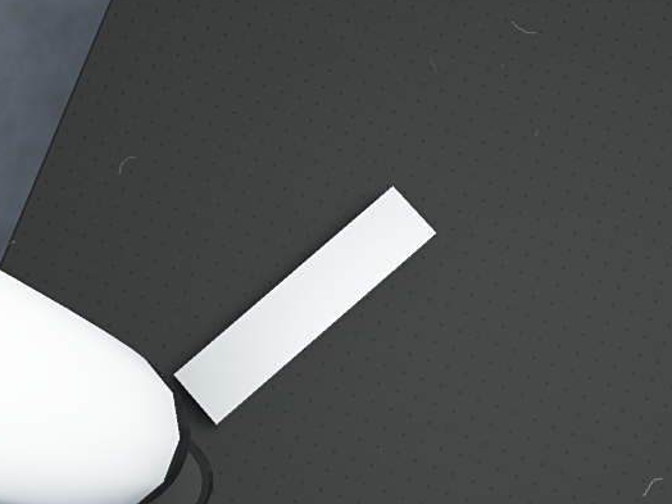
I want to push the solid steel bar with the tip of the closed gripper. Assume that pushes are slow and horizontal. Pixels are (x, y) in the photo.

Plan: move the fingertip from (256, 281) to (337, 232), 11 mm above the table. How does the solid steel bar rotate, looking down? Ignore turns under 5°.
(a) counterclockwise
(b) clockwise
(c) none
c
